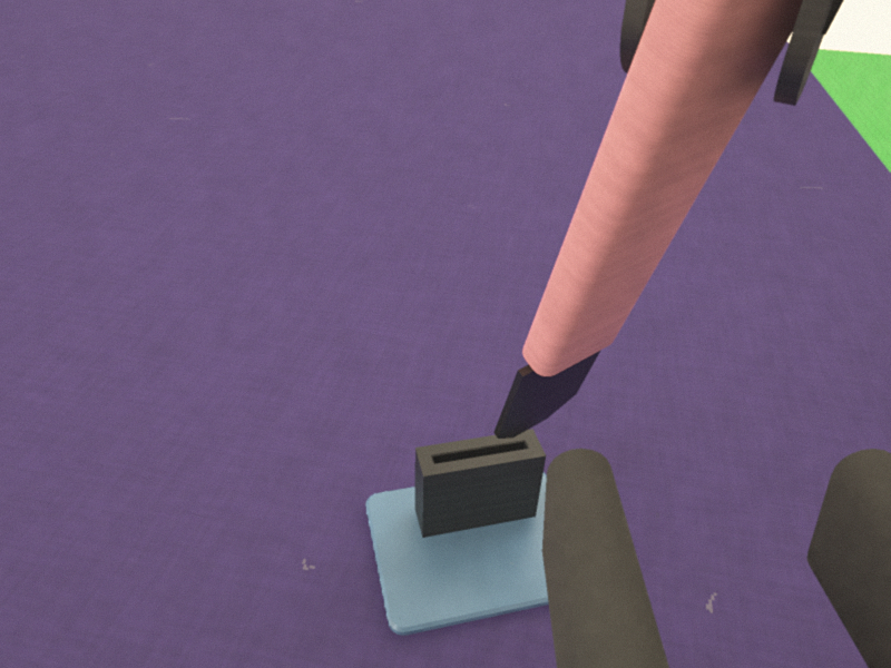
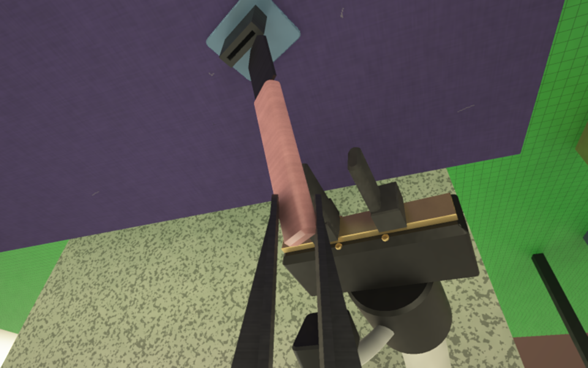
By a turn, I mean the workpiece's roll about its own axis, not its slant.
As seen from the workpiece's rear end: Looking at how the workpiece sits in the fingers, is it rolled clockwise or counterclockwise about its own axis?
Clockwise

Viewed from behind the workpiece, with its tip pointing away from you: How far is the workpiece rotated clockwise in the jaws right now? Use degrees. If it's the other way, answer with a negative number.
28

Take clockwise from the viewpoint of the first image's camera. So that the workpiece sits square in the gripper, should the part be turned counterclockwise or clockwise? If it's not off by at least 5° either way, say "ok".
Counterclockwise

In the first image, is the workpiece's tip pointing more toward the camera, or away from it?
Away
